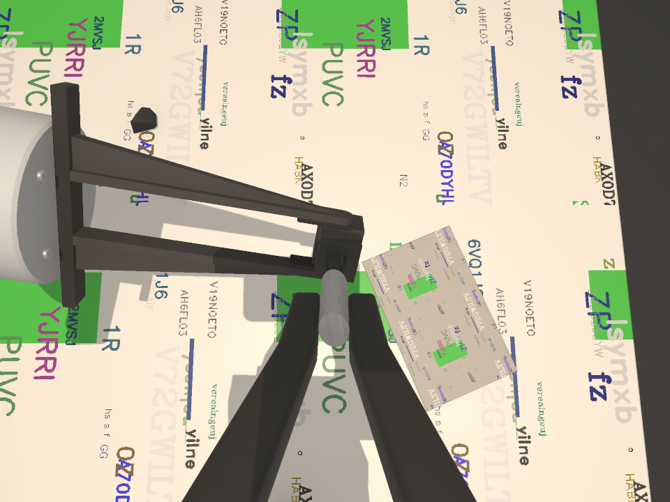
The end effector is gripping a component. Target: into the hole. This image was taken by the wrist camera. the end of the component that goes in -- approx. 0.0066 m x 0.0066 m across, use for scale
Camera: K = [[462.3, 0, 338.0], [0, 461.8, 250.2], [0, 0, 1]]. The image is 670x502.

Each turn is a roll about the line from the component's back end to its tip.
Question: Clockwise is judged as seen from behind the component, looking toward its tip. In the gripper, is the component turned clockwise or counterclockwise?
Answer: Counterclockwise
